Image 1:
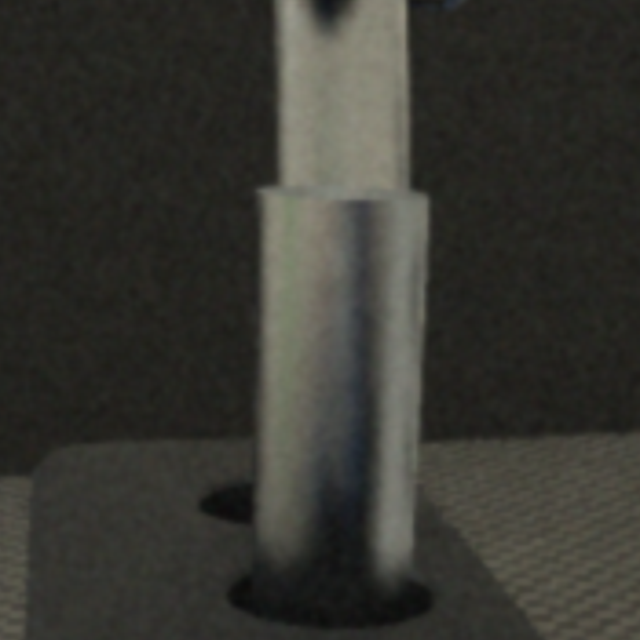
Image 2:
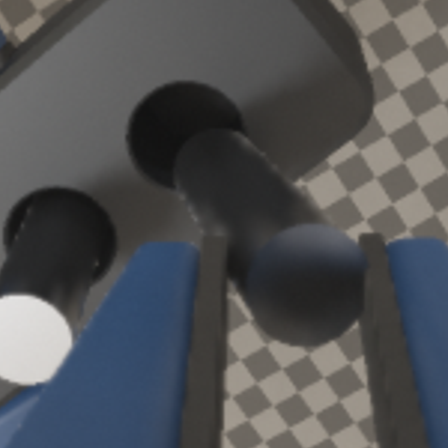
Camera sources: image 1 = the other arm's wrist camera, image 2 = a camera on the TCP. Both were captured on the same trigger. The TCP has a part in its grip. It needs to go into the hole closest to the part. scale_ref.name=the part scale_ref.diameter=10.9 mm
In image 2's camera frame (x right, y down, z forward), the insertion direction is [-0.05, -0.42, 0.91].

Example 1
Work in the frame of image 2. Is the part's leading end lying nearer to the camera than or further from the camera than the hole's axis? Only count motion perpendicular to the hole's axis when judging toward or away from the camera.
further
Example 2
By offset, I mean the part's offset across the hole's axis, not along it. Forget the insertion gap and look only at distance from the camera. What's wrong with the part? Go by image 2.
Too far from the camera.
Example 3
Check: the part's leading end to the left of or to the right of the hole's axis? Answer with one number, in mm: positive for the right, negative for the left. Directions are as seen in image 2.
4.3
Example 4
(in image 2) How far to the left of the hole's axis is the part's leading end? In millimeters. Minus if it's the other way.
-4.3
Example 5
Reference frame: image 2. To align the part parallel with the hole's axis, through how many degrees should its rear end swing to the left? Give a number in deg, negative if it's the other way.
10
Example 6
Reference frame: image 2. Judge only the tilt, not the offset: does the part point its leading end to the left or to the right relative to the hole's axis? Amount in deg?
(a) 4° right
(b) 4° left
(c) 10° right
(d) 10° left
d
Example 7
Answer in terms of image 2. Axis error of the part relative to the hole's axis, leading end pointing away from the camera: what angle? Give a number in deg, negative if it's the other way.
10
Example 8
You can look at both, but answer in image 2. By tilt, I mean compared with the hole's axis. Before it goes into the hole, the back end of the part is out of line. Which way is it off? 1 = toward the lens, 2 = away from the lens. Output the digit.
1
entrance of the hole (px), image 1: [285, 500]
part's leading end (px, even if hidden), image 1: [344, 465]
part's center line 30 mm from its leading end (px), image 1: [341, 110]
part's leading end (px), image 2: [217, 171]
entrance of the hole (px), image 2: [186, 139]
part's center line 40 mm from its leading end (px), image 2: [286, 257]
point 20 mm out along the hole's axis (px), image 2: [175, 198]
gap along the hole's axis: 2.7 mm
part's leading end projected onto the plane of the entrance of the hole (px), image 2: [218, 164]
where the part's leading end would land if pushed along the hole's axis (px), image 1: [343, 495]
